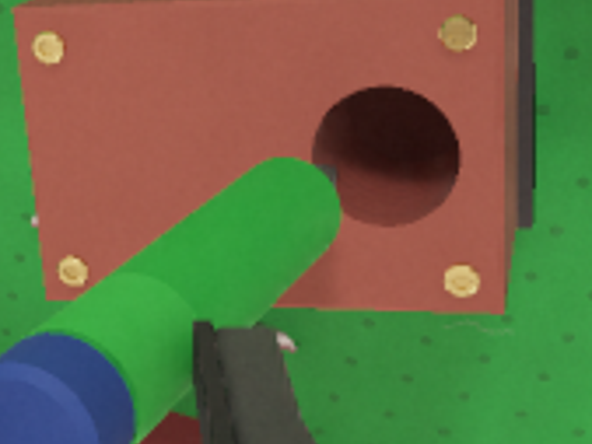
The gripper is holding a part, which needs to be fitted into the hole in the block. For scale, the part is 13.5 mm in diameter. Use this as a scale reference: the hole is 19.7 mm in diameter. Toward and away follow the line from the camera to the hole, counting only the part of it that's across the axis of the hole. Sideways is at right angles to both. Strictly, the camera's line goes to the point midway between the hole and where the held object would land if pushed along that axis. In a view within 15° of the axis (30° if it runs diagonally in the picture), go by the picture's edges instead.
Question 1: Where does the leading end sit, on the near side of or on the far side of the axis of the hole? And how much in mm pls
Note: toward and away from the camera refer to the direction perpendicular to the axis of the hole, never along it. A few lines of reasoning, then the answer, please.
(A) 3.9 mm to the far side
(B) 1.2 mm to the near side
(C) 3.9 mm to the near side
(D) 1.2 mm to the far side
Leading end at [332, 170], hole at [384, 157]
Gap along the axis ≈ 2.9 mm
Pushed straight in, it lands at [336, 164]
Its miss has a component of 27.6 px to the far side
Scale that way ≈ 7.09 px/mm
Offset = 27.6 / 7.09 = 3.9 mm
=> A

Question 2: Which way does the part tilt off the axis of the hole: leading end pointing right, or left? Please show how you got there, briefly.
Leading end at [332, 170]
50 mm back along its center line: [190, 294]
If it were straight, that would be at [253, 310]
The difference has a component of 63.6 px left
At about 9.81 px/mm, that's 63.6 / 9.81 = 6.5 mm
Its back end leans asin(6.5 / 50) = 7° that way, so its leading end points right
=> Right

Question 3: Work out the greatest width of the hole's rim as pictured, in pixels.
149

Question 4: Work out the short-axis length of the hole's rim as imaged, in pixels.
139

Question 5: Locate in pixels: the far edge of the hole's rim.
[353, 218]

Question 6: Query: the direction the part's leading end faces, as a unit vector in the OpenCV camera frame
[0.44, -0.30, 0.85]

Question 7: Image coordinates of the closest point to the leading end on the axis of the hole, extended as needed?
[382, 163]
